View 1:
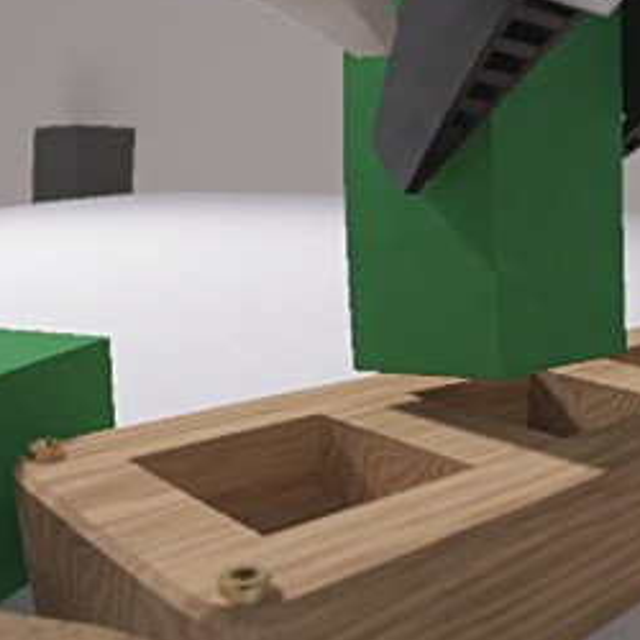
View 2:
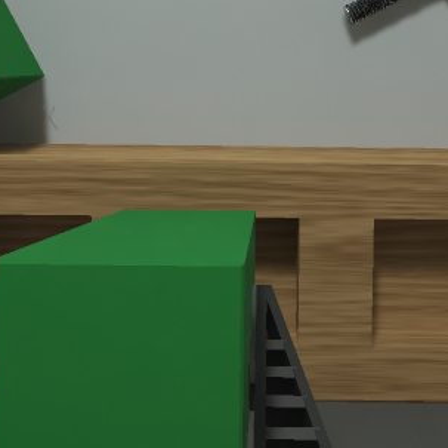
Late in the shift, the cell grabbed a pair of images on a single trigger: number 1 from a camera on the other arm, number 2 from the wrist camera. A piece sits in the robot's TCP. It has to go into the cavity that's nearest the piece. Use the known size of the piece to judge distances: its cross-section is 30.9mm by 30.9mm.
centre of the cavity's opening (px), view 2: [232, 283]
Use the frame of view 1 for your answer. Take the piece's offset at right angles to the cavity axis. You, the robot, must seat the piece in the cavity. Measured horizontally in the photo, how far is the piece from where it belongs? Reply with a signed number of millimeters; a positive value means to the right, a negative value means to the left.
-9 mm
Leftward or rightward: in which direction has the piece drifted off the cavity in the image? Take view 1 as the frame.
Leftward
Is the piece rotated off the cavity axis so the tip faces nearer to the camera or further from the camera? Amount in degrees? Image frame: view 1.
5 degrees nearer
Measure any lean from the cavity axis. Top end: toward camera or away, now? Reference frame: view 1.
away
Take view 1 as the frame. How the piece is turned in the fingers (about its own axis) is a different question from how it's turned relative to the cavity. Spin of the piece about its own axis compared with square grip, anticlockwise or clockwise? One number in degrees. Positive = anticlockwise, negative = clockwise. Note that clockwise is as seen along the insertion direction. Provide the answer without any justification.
0
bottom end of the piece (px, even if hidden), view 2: [188, 277]
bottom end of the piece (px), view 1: [491, 362]
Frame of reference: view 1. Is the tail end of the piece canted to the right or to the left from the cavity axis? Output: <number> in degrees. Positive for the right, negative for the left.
-6
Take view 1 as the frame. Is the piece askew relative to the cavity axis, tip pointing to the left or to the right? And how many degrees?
6 degrees right
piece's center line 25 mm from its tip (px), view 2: [173, 300]
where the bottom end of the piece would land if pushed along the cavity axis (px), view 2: [191, 268]
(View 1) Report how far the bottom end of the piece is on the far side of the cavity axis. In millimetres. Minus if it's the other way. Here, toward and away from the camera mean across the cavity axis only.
-5
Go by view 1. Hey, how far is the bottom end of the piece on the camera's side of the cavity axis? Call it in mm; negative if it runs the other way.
5
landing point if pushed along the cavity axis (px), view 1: [489, 402]
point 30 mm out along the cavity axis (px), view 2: [224, 333]
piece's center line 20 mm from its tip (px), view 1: [485, 234]
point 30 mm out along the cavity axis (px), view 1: [558, 214]
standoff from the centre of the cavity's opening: 7 mm
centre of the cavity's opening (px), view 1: [544, 397]
